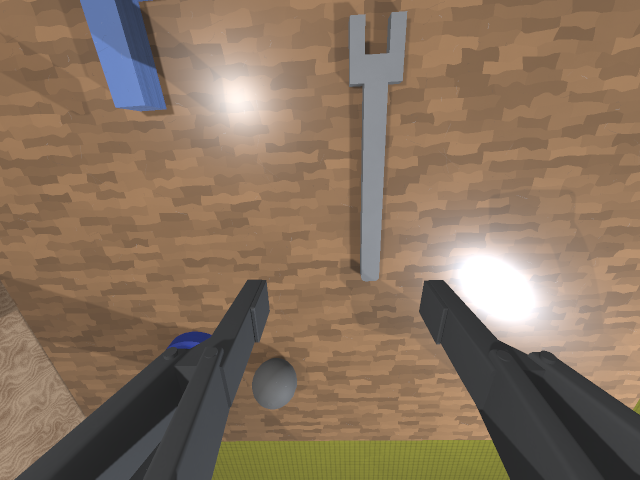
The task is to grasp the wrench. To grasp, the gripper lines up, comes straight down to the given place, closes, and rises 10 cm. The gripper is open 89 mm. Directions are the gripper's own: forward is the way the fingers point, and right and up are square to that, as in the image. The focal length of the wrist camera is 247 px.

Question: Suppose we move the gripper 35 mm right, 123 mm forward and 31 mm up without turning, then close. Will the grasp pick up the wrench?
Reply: Yes.

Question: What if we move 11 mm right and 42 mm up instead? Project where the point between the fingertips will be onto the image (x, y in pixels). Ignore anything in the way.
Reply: (366, 227)

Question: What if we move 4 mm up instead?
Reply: (344, 290)
